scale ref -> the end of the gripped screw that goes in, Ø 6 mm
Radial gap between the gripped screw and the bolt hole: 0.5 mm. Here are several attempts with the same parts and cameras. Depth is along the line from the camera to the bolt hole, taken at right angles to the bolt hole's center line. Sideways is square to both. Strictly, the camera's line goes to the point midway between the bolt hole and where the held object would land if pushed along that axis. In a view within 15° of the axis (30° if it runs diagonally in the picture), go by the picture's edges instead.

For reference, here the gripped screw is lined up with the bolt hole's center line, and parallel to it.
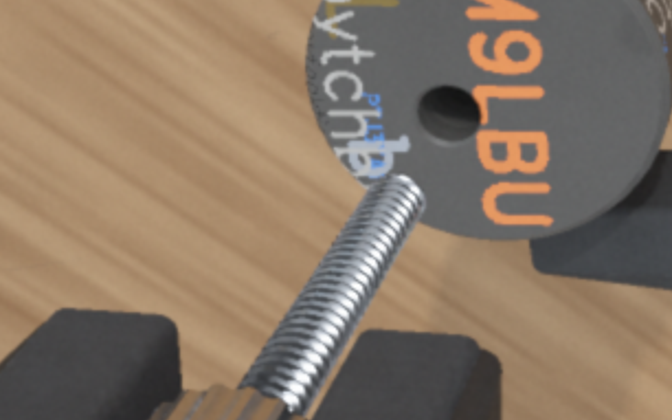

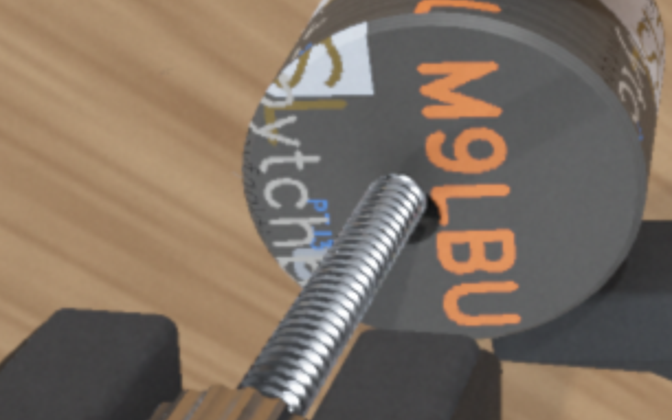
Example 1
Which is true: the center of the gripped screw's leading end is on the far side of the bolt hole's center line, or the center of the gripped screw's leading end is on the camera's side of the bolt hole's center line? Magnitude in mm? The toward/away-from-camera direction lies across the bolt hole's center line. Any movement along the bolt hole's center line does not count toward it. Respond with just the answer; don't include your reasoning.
Camera's side, 4 mm
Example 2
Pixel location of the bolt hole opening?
[404, 218]
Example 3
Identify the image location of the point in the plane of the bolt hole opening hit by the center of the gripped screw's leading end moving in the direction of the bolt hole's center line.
[403, 184]

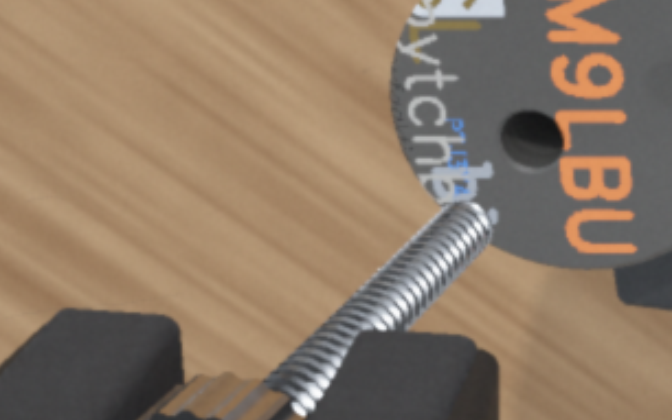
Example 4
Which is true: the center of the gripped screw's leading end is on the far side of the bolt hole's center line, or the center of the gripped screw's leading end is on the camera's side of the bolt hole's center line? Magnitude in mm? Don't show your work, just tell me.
Far side, 3 mm
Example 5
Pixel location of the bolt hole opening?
[531, 141]
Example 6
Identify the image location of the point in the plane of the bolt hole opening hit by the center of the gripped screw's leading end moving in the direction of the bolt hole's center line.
[512, 156]

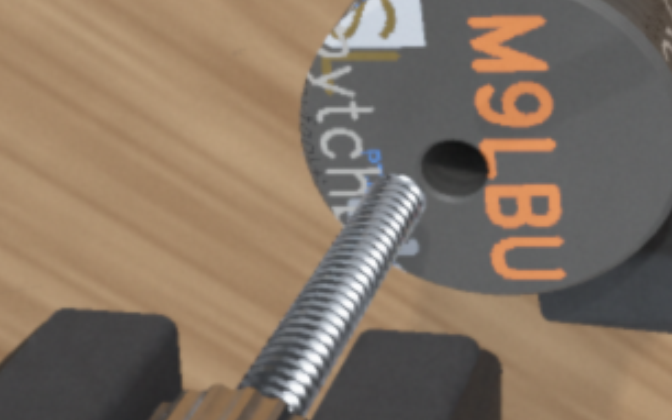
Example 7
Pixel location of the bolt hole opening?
[454, 171]
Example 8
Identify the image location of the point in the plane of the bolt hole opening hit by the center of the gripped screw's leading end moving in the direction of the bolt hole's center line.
[417, 158]

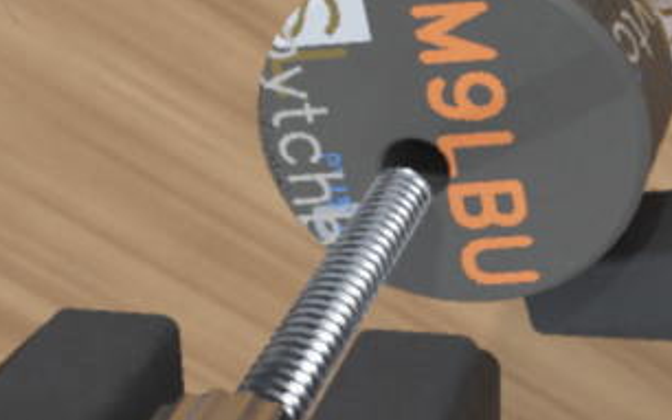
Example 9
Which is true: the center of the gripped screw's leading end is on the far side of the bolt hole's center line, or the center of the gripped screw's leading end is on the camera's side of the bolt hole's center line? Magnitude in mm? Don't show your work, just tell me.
0 mm
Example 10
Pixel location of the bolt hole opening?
[414, 171]
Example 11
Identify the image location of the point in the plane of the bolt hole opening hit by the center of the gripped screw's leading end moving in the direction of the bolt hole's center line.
[417, 171]

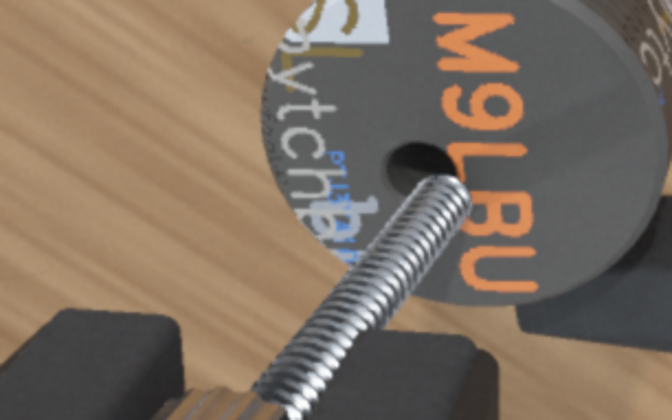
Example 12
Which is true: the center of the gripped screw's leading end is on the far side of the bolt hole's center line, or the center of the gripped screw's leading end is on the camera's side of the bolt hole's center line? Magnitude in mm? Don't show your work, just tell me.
Far side, 1 mm
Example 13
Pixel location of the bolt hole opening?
[420, 175]
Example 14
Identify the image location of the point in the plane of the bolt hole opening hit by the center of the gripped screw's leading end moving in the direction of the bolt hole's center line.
[447, 195]
